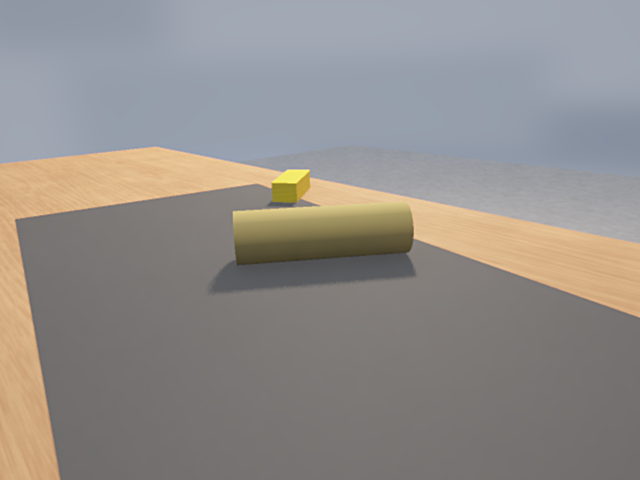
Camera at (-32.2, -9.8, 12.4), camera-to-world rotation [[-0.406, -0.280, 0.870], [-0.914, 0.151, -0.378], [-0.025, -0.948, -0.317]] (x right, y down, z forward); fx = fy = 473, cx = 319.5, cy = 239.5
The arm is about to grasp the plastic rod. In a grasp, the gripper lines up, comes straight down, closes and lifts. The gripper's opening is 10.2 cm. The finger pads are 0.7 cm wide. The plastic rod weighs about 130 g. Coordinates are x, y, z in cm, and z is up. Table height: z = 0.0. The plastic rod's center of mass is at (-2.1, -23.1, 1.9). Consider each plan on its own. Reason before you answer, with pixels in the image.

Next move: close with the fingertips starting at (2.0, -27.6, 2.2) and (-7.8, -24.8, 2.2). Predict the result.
Open fingertips: (350, 208) and (383, 248)
Their height above the table: 2.2 cm
Way in: clear.
The fingers overlap it by 1.6 cm from their tips.
Width at the pads: 3.7 cm
Once gripped, the pads press on it about 5° from head-on.
Weight: about 130 g
Center of mass: (322, 232), 3.2 cm horizontally from the middle of where it's gripped
The pads can hold that.
Answer: It's held firmly, and lifts cleanly.

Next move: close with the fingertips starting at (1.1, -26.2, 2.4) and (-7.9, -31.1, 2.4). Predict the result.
Open fingertips: (340, 211) and (462, 231)
Their height above the table: 2.4 cm
Way in: clear.
The fingers overlap it by 1.4 cm from their tips.
They meet a corner or a slope.
That's too steep for friction to hold.
Answer: It slips out as the fingers close.

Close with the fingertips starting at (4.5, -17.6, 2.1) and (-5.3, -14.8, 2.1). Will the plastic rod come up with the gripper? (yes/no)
Open fingertips: (226, 219) and (219, 264)
Their height above the table: 2.1 cm
Way in: clear.
Between the pads: nothing. They close 0.5 cm to the side of it.
Answer: no
